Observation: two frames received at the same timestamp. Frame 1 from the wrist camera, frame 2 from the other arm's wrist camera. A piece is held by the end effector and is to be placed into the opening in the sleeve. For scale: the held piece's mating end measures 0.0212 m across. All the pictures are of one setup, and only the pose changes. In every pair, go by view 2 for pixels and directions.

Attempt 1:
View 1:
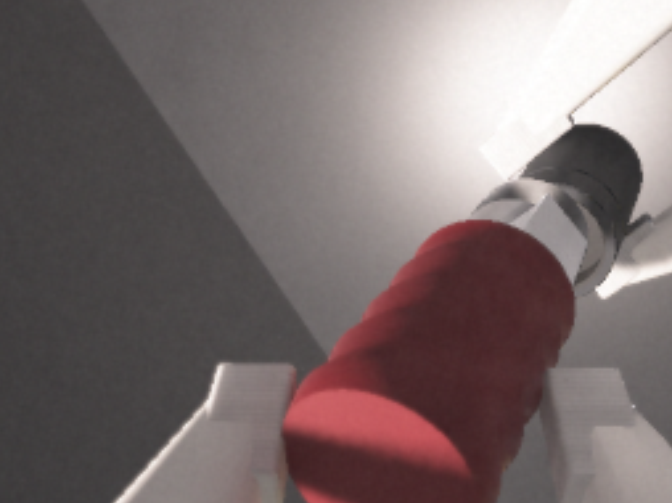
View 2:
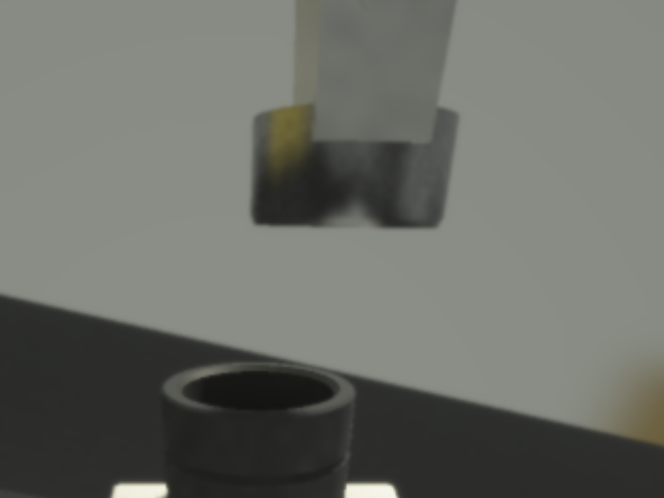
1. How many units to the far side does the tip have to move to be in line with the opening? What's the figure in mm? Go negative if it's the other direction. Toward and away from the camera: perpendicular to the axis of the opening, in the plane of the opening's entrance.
7.8
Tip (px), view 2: (343, 226)
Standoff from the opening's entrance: 20.7 mm

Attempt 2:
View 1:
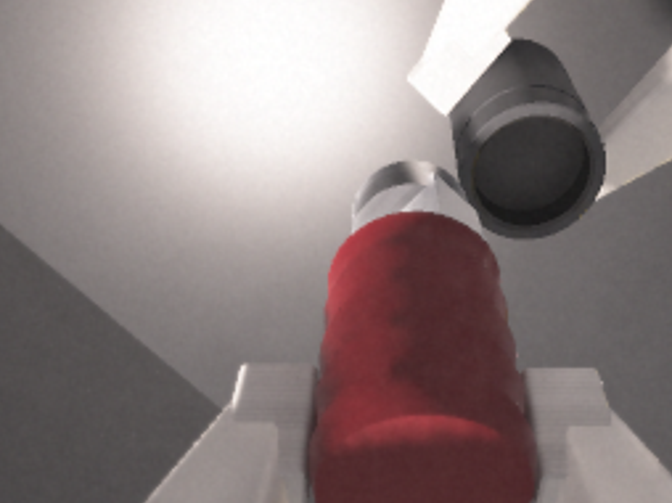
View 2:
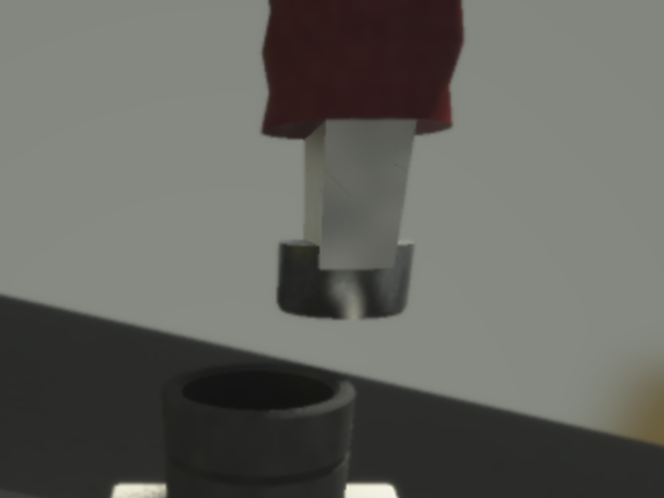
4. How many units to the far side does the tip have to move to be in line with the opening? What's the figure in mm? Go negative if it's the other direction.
-20.0
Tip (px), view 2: (340, 308)
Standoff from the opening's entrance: 7.8 mm
